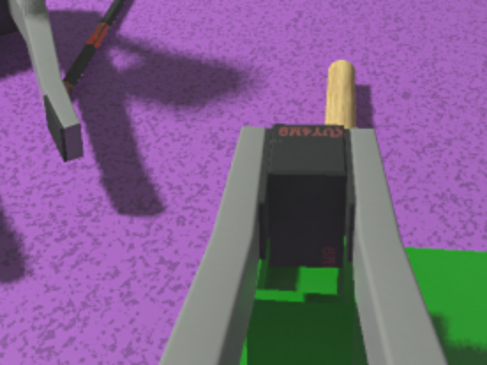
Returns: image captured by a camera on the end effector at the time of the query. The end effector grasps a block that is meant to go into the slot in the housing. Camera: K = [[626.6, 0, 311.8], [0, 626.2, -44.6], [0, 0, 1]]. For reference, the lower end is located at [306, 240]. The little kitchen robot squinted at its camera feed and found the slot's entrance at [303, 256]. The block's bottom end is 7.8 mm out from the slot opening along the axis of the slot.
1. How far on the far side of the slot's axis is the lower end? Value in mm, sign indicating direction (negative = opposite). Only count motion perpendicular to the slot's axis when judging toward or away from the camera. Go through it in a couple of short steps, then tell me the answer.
Lower end at [306, 240], slot at [303, 256]
Gap along the axis ≈ 7.8 mm
Pushed straight in, it lands at [306, 266]
Its miss has a component of 9.6 px to the near side
Scale that way ≈ 3.66 px/mm
Offset = 9.6 / 3.66 = 2.6 mm
Answer: -2.6

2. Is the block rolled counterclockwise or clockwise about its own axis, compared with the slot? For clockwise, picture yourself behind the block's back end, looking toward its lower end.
counterclockwise

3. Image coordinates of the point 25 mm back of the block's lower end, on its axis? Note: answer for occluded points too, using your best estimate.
[308, 148]

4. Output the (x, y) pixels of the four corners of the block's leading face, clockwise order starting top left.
[275, 214], [337, 215], [340, 267], [271, 266]

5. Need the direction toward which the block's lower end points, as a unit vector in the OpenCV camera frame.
[-0.02, 0.93, 0.38]

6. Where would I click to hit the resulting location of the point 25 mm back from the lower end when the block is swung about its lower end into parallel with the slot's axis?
[308, 148]
